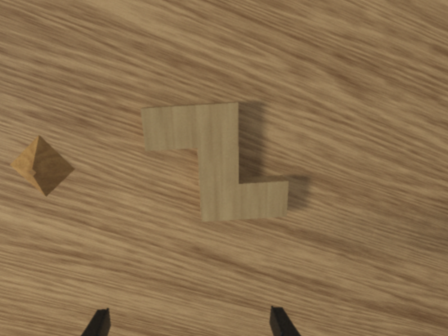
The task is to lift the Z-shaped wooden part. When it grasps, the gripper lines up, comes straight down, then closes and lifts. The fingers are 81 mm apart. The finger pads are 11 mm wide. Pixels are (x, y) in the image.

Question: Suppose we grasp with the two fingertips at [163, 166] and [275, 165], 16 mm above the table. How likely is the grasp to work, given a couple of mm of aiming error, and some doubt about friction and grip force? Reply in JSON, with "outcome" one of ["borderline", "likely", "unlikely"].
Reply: {"outcome": "borderline"}
